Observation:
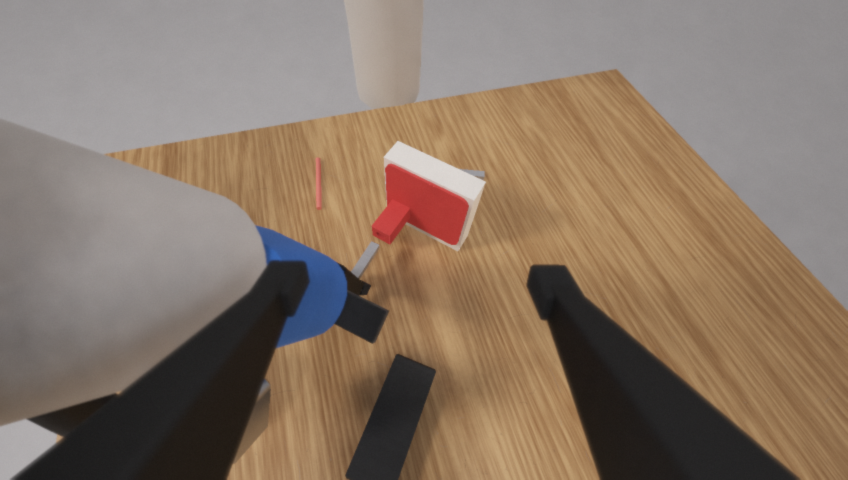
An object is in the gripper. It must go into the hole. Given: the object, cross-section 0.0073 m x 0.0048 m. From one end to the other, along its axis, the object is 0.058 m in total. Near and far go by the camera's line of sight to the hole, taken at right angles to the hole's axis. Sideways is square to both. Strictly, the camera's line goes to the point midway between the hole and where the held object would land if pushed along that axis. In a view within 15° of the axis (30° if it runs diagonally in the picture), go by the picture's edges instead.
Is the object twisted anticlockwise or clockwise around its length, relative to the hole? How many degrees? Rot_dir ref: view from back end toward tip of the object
Unclear from this view: somewhere between 43.0° clockwise and 8.0° anticlockwise. I'd look again from closer, or from another side.
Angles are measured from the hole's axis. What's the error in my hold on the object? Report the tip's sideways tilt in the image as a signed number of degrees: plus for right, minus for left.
-3.3°
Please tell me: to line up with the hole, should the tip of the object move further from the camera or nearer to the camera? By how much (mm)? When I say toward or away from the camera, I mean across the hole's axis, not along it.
2.4 mm nearer
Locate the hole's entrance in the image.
[380, 235]
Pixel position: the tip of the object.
[375, 244]
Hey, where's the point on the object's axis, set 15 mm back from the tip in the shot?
[366, 259]
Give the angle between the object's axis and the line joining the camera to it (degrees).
66.5
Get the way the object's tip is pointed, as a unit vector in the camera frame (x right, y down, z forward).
[0.44, -0.76, 0.47]
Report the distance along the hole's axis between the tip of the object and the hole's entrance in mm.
7.5 mm
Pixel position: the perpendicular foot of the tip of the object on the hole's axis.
[375, 242]
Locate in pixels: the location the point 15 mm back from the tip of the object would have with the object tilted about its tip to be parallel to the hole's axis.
[365, 258]
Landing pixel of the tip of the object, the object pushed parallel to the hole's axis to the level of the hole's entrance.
[381, 237]
